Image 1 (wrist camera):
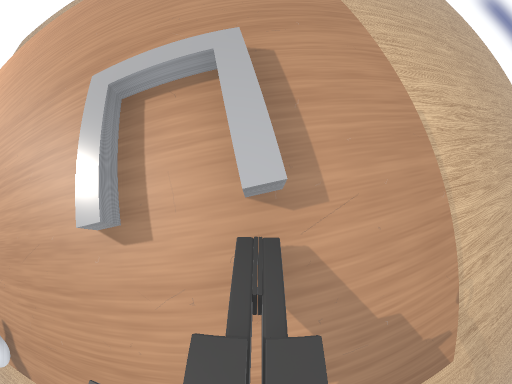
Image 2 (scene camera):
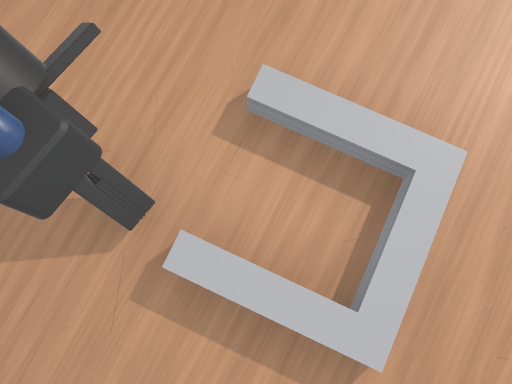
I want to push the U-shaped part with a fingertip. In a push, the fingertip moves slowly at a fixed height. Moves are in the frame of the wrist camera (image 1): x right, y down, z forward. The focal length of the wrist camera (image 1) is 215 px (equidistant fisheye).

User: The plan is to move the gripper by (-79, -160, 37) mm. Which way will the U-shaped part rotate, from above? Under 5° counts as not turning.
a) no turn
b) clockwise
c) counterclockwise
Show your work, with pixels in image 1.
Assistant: The push goes from (258, 249) to (170, 52).
In image 1, it goes mostly up.
The center of mass is at (161, 100).
The push's line passes right of the center of mass.
Pushing up, right of the center of mass, turns it counterclockwise.
Answer: c

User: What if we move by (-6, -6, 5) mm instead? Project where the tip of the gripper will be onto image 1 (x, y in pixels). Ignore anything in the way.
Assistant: (248, 237)
